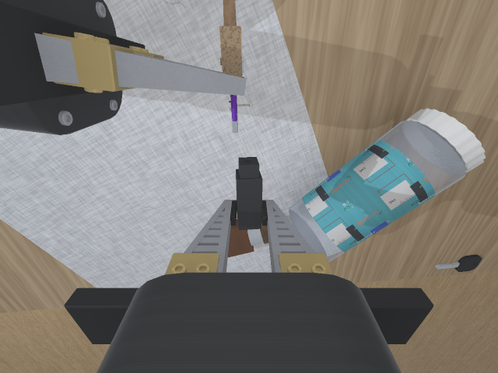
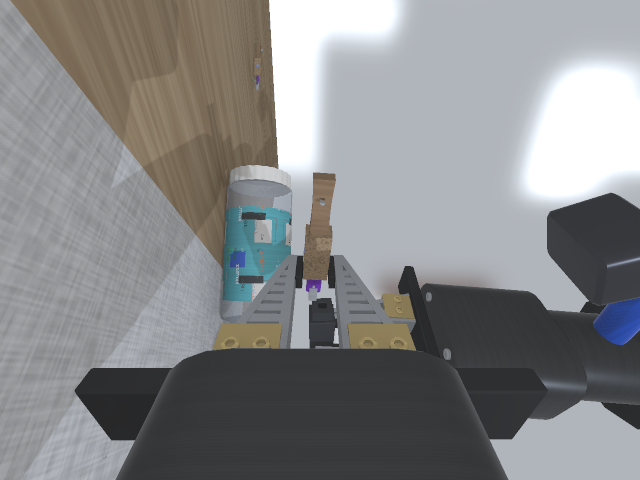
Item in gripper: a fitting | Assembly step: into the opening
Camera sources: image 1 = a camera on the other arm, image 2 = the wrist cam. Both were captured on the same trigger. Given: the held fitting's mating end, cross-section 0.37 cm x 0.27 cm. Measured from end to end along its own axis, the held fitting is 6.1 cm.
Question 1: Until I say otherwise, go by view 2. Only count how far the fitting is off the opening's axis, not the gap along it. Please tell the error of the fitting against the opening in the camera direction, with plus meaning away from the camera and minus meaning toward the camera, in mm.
-5.9 mm
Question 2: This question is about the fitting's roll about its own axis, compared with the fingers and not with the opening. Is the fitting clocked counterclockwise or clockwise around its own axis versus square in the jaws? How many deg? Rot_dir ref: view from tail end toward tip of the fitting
Can't tell exactly from this view: somewhere between 28.0° clockwise and 4.0° counterclockwise. A closer look or another angle would help.
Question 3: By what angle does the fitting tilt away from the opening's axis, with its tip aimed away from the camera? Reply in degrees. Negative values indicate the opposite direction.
0.7
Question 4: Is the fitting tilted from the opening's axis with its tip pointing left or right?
Left
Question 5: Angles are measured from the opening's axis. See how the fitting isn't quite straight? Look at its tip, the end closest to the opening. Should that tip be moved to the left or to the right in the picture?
Right
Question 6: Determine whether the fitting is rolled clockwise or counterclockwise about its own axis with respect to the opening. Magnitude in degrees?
Unclear from this view: somewhere between 12.0° clockwise and 20.0° counterclockwise. I'd look again from closer, or from another side.
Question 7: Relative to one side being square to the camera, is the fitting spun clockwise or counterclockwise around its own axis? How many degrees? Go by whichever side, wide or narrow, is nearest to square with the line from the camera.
Can't tell exactly from this view: somewhere between 17.0° clockwise and 22.0° counterclockwise. I'd look again from closer, or from another side.
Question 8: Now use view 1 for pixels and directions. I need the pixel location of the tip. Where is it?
[235, 131]
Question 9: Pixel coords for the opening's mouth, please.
[248, 160]
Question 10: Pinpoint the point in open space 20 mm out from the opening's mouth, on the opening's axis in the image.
[248, 117]
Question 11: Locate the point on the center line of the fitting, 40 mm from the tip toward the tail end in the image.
[230, 24]
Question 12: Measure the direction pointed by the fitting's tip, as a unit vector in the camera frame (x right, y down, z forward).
[0.01, 0.85, 0.52]
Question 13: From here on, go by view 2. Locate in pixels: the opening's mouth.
[322, 305]
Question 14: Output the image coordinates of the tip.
[312, 298]
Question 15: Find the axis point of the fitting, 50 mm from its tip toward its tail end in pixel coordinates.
[321, 206]
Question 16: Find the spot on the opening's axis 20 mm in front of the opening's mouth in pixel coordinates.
[323, 278]
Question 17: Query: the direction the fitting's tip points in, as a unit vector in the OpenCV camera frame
[-0.08, 0.76, 0.64]
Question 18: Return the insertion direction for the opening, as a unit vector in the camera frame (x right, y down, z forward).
[-0.02, 0.77, 0.64]
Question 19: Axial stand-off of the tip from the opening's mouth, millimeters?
12.6 mm
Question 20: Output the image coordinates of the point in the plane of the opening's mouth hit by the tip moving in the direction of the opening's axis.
[312, 315]
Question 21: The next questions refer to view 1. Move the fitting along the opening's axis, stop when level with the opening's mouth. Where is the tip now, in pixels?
[236, 157]
